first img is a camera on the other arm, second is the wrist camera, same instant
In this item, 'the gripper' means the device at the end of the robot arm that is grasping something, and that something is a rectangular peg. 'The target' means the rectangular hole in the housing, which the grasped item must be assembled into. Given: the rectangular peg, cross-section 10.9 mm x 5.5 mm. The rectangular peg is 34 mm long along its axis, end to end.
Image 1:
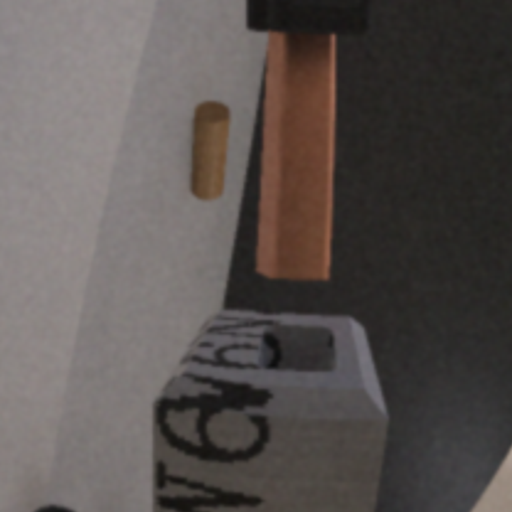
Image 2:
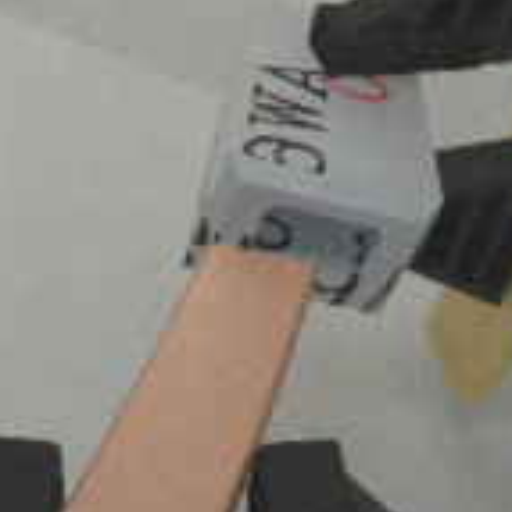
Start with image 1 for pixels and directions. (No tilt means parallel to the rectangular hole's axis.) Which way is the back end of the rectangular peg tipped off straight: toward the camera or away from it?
The back end is tipped away from the camera.

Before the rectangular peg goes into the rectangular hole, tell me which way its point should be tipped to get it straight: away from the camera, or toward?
Away

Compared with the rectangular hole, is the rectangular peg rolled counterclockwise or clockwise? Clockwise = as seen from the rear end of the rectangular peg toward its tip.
counterclockwise

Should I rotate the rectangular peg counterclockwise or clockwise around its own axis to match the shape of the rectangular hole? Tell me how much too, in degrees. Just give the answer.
12° clockwise

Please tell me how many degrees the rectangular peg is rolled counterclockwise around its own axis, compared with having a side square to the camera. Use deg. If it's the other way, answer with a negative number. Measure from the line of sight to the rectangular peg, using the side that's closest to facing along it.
11

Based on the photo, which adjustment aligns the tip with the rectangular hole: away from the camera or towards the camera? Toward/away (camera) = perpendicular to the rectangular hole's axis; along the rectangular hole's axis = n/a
towards

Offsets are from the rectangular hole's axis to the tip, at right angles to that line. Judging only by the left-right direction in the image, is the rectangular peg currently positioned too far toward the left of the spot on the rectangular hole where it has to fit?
Yes
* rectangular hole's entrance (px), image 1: (297, 345)
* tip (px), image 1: (289, 275)
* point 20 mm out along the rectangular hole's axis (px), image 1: (309, 131)
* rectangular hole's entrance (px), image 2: (316, 240)
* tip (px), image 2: (259, 272)
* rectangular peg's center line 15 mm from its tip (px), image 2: (214, 378)
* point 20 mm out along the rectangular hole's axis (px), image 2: (307, 386)
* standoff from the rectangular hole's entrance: 5.6 mm
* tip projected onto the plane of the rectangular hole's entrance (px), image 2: (264, 236)
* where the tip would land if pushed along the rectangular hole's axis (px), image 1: (286, 327)
